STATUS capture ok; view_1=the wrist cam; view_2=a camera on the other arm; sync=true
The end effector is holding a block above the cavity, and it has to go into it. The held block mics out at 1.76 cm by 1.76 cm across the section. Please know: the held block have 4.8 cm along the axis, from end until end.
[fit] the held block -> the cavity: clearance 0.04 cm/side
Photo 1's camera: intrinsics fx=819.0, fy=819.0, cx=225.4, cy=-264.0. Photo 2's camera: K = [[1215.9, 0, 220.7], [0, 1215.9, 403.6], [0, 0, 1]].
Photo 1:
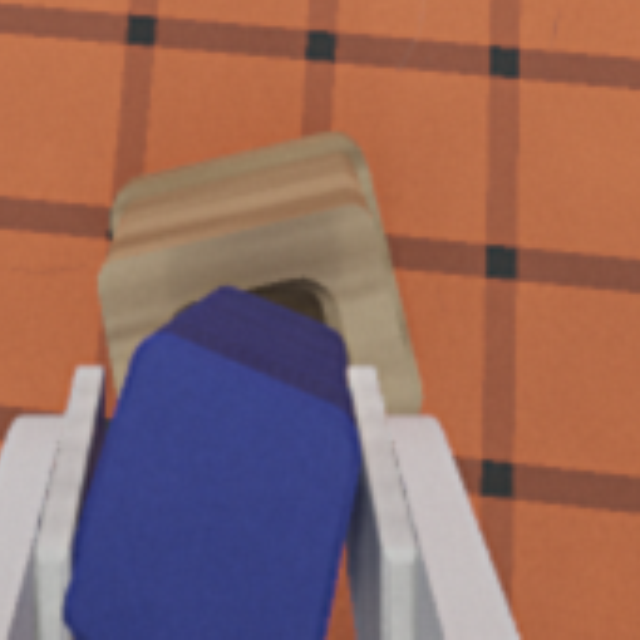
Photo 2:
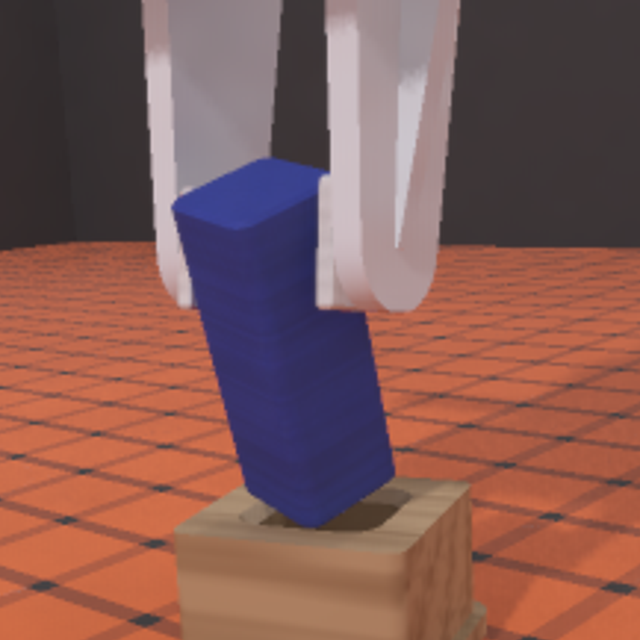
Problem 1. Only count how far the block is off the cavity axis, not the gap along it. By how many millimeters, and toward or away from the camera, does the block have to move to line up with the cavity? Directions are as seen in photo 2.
1.8 mm away from the camera.
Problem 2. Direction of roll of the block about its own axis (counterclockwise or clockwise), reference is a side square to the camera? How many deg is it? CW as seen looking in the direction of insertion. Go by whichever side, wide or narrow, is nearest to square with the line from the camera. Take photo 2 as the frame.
counterclockwise, 32°
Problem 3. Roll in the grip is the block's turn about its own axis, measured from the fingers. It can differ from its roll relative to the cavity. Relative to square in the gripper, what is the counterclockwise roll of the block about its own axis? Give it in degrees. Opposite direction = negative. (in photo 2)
-19
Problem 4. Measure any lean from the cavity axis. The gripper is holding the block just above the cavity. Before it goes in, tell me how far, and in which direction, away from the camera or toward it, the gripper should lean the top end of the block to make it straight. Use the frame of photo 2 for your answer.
19 degrees, away from the camera
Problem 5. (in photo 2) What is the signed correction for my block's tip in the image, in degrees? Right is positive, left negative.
-8°
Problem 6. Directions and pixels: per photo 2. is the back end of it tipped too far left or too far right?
left
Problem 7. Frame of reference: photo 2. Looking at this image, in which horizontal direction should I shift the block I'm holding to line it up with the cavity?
To the right.
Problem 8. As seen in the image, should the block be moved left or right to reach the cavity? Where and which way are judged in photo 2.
Right
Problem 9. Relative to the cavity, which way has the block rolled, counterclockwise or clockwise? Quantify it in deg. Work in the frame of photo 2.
clockwise, 30°
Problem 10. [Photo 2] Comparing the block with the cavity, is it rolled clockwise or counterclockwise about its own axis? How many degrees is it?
clockwise, 30°
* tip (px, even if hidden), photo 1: [260, 391]
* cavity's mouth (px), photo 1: [263, 388]
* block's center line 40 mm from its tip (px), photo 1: [224, 489]
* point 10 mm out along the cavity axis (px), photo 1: [264, 443]
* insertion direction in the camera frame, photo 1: [0.04, 0.18, 0.98]
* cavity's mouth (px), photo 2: [326, 505]
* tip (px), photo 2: [320, 484]
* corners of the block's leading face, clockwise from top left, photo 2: [247, 491], [327, 441], [396, 477], [313, 531]
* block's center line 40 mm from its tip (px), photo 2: [265, 242]
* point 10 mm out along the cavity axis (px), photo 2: [323, 441]
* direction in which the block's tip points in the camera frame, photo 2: [0.22, 0.84, 0.49]
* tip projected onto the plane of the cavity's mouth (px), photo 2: [322, 509]
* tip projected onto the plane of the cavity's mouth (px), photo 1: [260, 371]
